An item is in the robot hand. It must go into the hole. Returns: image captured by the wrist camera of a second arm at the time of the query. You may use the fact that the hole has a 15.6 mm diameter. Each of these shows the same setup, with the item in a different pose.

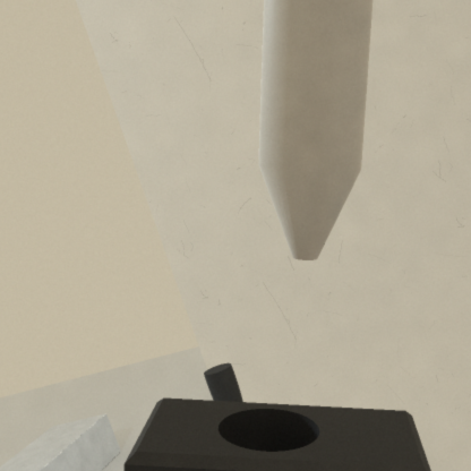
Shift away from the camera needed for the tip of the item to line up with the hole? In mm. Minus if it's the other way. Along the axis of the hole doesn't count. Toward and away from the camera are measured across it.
-0.6
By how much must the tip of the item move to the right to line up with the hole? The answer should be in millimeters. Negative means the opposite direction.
-4.2
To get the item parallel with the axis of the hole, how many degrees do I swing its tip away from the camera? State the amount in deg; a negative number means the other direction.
0
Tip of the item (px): (305, 257)
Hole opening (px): (269, 428)
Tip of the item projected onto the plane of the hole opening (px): (296, 428)

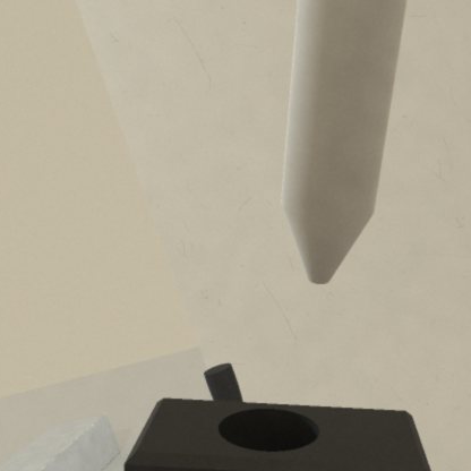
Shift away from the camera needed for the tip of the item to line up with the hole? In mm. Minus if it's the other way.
-12.7
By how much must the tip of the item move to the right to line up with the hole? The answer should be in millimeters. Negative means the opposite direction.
-6.7
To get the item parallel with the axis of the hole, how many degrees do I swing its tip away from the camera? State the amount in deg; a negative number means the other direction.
-16
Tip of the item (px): (318, 278)
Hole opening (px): (269, 428)
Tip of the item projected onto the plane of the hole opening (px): (312, 399)

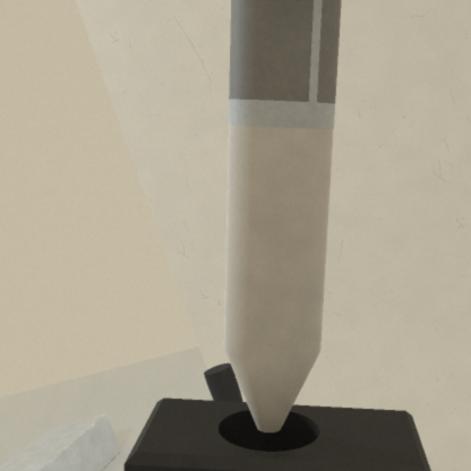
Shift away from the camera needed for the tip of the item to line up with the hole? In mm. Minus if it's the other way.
0.0
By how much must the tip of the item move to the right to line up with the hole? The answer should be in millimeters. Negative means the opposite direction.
0.0
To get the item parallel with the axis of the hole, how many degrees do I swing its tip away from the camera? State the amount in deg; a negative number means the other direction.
0
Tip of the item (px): (269, 427)
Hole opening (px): (269, 428)
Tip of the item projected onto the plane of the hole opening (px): (269, 428)

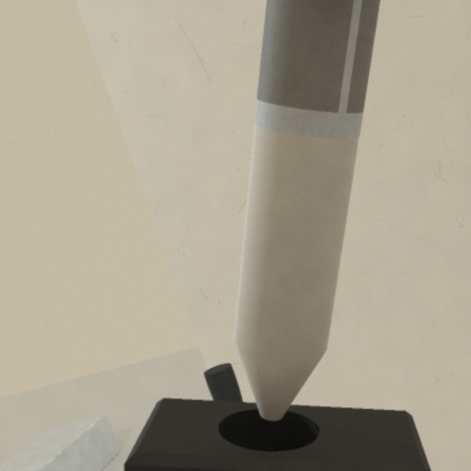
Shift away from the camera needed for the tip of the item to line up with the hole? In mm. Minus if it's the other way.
-4.4
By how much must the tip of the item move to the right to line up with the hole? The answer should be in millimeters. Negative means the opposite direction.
-0.3
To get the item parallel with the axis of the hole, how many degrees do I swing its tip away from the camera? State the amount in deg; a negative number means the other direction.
-7
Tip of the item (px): (271, 414)
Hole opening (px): (269, 428)
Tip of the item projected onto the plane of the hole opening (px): (271, 417)

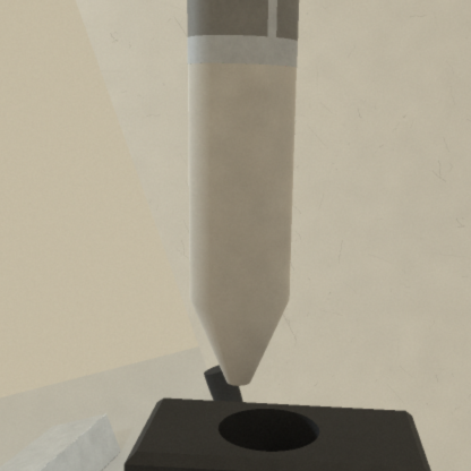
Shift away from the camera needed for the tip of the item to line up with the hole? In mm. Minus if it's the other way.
+0.4
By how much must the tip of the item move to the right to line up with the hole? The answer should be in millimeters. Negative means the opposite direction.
+4.8
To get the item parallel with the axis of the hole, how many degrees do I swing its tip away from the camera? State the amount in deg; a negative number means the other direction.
-1
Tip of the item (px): (238, 381)
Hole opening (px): (269, 428)
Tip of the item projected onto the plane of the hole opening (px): (237, 428)

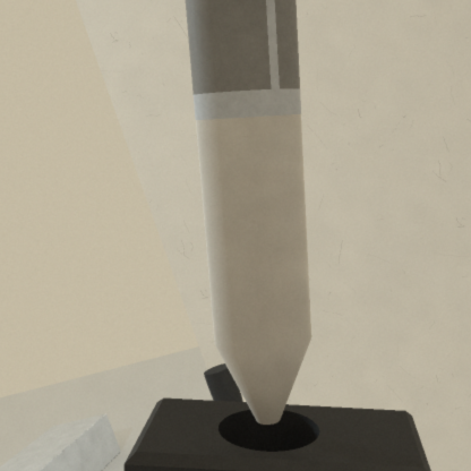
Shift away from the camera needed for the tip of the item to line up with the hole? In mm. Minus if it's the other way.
-0.1
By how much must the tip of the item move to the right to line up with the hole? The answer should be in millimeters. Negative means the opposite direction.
+0.1
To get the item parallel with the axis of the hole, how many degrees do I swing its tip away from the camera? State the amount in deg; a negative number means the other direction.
0
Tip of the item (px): (268, 419)
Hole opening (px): (269, 428)
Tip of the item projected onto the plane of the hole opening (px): (268, 428)

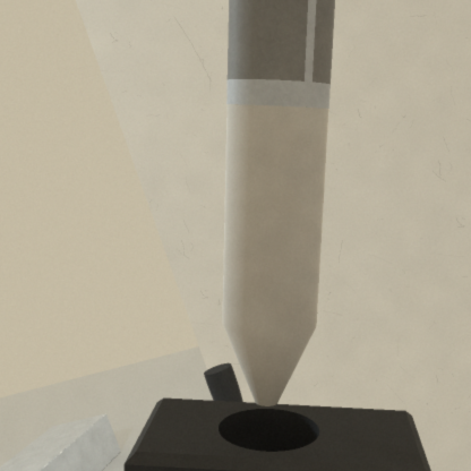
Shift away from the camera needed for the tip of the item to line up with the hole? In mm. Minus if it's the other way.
-3.9
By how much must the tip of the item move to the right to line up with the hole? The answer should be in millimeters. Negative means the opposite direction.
+0.6
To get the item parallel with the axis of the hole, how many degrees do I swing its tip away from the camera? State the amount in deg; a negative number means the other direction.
0
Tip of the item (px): (266, 401)
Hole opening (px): (269, 428)
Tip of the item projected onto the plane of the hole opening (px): (265, 418)
